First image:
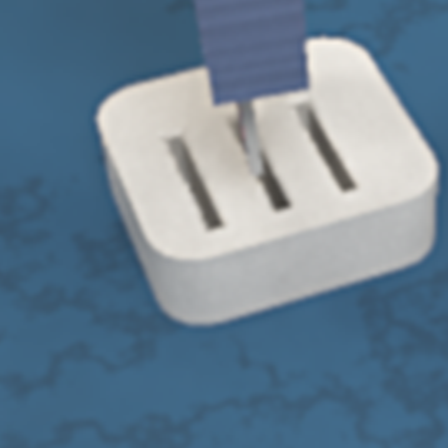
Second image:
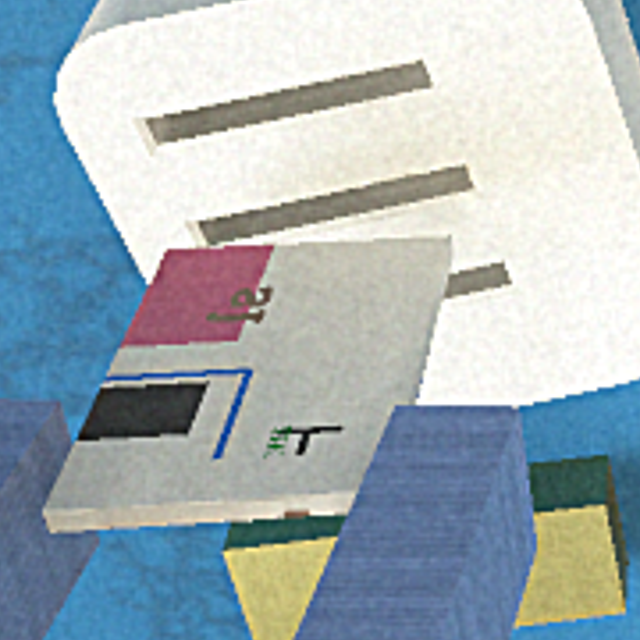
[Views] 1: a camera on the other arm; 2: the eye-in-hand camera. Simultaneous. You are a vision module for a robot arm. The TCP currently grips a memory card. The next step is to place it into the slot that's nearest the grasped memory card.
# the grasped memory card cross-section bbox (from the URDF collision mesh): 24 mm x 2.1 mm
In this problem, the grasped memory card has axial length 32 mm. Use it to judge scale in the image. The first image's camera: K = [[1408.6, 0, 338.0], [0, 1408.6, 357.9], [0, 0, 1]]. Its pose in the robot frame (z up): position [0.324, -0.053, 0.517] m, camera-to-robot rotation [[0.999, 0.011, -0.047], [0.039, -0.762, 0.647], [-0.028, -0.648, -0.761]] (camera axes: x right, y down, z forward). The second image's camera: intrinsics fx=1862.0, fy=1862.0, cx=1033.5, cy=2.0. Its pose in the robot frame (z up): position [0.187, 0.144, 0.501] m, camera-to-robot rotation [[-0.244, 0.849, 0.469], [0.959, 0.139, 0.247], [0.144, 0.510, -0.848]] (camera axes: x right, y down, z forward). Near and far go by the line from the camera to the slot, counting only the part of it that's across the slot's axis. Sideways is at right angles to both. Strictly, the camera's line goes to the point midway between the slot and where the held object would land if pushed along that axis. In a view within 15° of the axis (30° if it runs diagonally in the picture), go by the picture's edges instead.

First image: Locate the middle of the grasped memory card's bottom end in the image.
(246, 126)
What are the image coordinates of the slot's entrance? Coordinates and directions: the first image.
(259, 160)
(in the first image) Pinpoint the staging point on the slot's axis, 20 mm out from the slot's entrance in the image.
(250, 65)
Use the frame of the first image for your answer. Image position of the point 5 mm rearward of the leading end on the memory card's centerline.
(243, 103)
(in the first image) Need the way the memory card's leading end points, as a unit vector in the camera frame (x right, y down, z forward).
[0.06, 0.62, 0.78]
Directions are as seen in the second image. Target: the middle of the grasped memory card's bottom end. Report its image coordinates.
(312, 250)
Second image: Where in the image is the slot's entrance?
(335, 209)
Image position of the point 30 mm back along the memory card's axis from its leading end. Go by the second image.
(225, 493)
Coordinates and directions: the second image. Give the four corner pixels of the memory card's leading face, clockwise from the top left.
(166, 247), (451, 234), (454, 253), (171, 267)
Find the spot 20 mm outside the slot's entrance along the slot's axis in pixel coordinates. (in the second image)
(293, 355)
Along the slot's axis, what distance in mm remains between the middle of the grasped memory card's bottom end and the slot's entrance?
8.0 mm
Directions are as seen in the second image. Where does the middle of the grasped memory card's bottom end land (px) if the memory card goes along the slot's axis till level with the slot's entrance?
(328, 196)
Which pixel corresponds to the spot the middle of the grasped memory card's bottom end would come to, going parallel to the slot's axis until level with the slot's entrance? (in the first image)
(250, 163)
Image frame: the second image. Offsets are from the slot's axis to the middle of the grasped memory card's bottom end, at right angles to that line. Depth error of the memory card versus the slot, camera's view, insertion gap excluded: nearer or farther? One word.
nearer
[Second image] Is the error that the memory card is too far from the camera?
No
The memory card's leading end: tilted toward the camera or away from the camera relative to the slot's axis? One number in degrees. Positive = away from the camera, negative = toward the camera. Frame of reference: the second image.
1
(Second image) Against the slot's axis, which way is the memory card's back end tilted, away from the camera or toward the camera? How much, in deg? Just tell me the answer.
toward, 1 degree
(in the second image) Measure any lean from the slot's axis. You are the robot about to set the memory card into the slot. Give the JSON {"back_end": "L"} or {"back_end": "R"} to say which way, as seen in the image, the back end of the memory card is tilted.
{"back_end": "L"}
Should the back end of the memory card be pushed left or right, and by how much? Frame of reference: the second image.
Right, 2°
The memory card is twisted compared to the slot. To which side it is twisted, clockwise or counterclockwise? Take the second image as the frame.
Clockwise
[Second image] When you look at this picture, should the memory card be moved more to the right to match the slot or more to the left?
right
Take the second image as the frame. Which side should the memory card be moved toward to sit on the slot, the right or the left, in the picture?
right
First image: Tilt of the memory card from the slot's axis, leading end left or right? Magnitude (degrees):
right, 2 degrees
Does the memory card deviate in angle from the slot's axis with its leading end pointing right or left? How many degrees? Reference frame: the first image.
right, 2 degrees
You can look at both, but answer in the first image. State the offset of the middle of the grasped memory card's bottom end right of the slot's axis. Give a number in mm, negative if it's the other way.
-1.6
